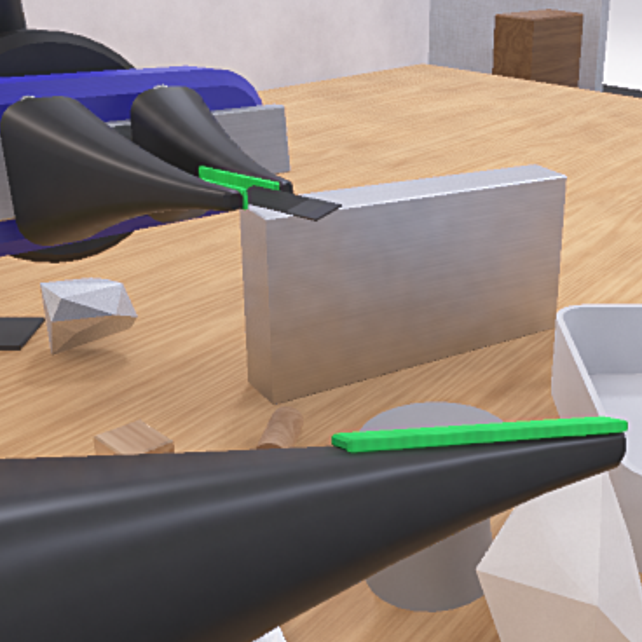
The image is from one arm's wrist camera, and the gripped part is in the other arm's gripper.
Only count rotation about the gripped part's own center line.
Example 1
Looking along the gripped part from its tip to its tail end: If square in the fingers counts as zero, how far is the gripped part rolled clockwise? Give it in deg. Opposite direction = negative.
-15
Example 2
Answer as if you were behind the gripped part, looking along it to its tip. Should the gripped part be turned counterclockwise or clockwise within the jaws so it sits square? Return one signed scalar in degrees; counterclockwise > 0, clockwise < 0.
15
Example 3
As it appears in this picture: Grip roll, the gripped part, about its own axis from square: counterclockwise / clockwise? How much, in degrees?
15° counterclockwise
